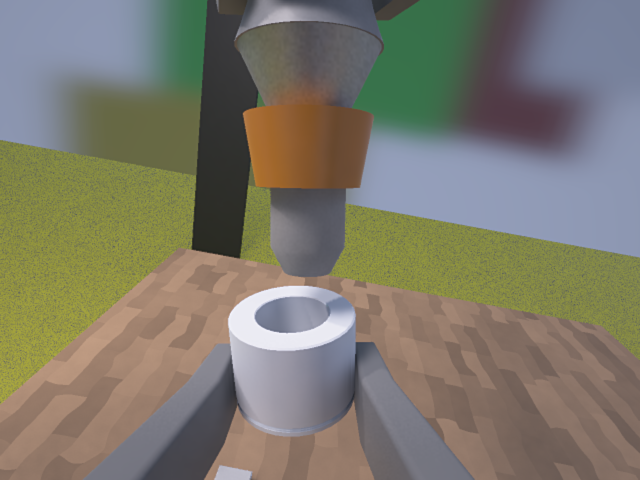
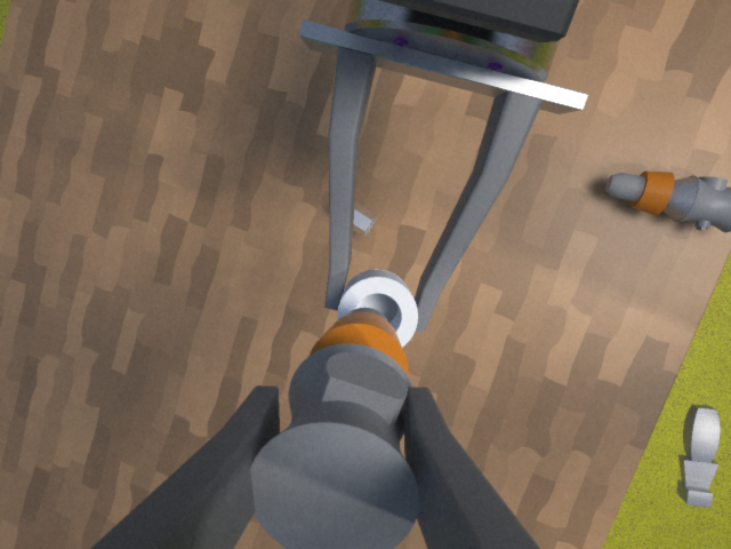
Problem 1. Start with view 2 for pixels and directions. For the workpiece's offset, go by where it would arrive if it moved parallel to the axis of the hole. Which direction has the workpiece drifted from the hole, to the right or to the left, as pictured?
It has drifted to the left.
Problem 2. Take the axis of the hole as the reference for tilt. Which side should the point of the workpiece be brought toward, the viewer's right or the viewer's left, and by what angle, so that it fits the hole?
The viewer's left, 4°
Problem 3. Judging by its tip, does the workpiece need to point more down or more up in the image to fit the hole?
down
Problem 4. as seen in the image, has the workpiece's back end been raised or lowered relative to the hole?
it's been lowered.
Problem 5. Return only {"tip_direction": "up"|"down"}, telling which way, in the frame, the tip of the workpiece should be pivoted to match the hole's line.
{"tip_direction": "down"}
